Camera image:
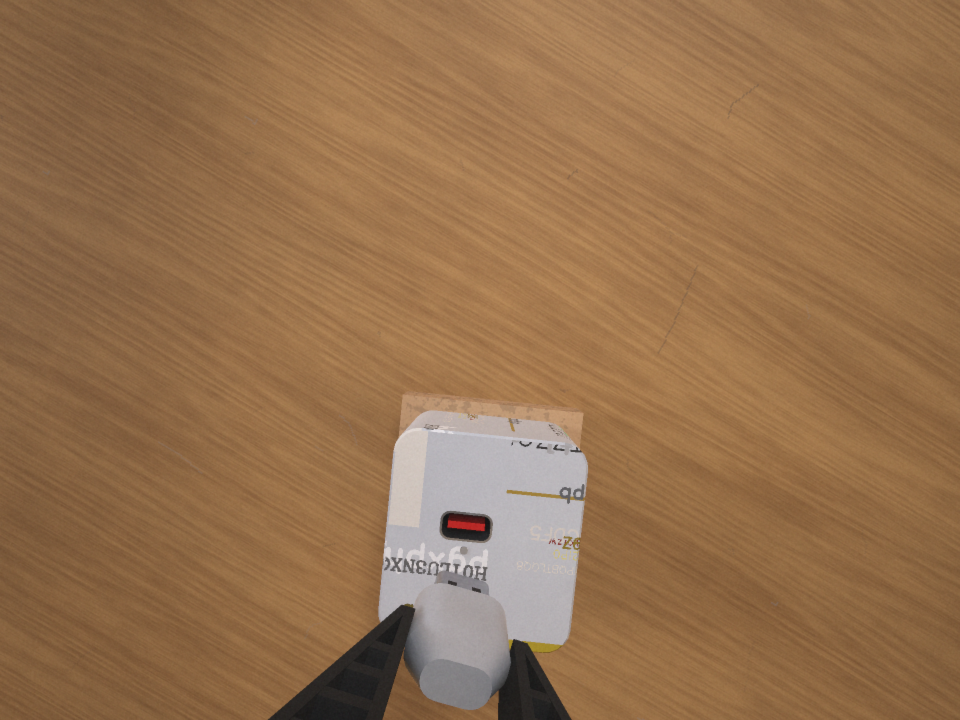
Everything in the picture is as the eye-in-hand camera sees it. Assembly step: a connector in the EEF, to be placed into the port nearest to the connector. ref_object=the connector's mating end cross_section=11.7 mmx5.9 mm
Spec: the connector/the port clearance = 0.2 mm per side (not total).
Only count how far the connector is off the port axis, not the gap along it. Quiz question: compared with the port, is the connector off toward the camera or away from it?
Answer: Away from it
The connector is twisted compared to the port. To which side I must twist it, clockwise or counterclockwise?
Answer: Counterclockwise
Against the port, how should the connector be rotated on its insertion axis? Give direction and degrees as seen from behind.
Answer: Anticlockwise 11°
